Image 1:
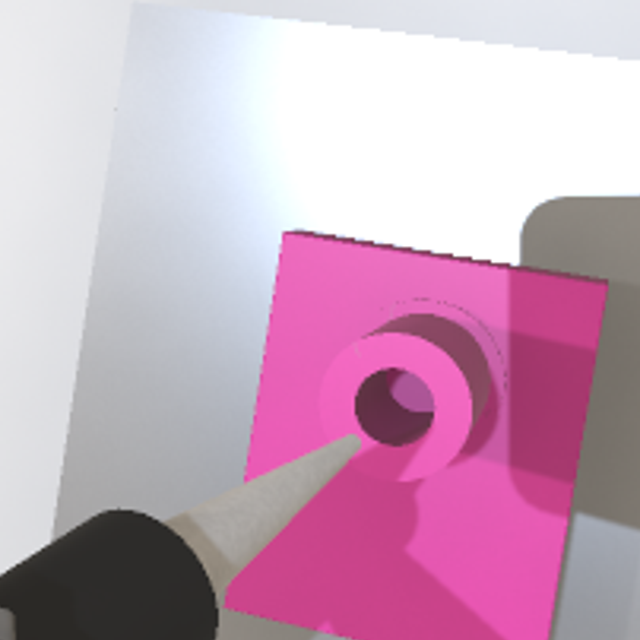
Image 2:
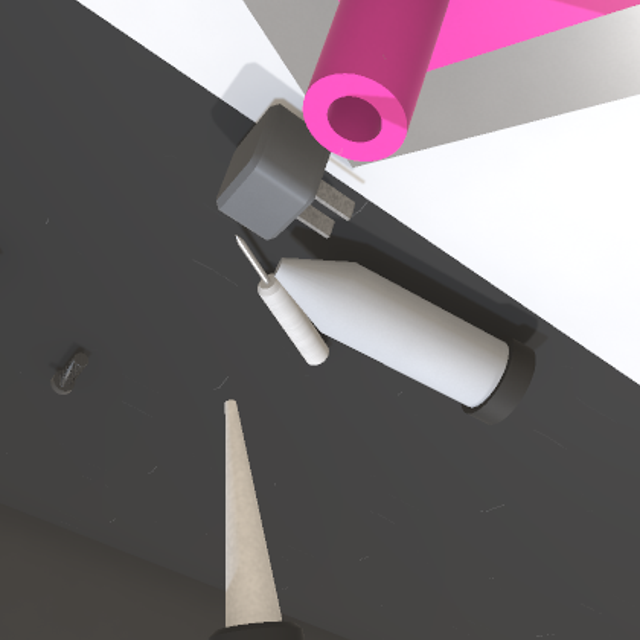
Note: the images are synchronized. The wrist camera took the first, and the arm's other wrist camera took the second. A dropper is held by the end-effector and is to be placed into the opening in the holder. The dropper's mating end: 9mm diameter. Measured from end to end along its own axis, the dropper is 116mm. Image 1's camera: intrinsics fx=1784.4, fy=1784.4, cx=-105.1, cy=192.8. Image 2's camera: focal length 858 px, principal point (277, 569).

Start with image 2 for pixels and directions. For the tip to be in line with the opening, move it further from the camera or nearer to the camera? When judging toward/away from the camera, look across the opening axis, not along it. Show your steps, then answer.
Tip at (230, 402), opening at (354, 120)
Gap along the axis ≈ 60.2 mm
Pushed straight in, it lands at (331, 116)
Its miss has a component of 5.7 px further from the camera
Scale that way ≈ 4.19 px/mm
Offset = 5.7 / 4.19 = 1.4 mm
Final answer: Nearer
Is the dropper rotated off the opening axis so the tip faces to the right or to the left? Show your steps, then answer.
Tip at (230, 402)
30 mm back along its center line: (249, 580)
If it were straight, that would be at (171, 569)
The difference has a component of 77.6 px to the right
At about 6.39 px/mm, that's 77.6 / 6.39 = 12.1 mm
Its tail end leans asin(12.1 / 30) = 24° that way, so its tip points to the left
Final answer: Left
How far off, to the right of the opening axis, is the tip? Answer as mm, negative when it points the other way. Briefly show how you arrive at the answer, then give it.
Tip at (230, 402), opening at (354, 120)
Gap along the axis ≈ 60.2 mm
Pushed straight in, it lands at (331, 116)
Its miss has a component of 22.5 px to the left
Scale that way ≈ 5.51 px/mm
Offset = 22.5 / 5.51 = 4.1 mm
Final answer: -4.1
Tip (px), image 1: (353, 442)
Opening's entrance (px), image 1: (394, 407)
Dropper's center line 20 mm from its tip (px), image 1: (252, 514)
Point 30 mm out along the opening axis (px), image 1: (365, 436)
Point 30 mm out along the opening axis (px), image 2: (307, 255)
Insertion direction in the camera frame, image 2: [0.29, -0.92, 0.26]
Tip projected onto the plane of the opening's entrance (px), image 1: (414, 381)
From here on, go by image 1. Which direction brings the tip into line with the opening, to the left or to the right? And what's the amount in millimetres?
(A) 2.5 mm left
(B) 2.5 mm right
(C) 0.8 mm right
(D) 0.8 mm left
A
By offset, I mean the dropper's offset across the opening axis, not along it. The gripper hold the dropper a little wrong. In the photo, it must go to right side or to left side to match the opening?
Left side
